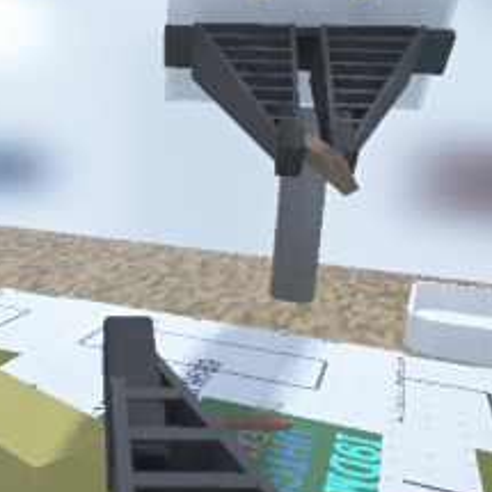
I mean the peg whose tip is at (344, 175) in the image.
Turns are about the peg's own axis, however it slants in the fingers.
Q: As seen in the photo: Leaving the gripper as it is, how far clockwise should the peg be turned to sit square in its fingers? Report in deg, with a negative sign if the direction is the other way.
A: 31

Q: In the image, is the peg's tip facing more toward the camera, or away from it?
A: Toward

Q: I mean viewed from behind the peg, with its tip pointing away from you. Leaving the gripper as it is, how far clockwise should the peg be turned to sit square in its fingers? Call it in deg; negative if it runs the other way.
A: -31

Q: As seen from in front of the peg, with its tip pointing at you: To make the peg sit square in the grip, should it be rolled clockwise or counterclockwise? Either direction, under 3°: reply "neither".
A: Clockwise

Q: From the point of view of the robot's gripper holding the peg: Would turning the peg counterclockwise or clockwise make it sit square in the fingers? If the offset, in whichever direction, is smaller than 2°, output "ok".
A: Counterclockwise
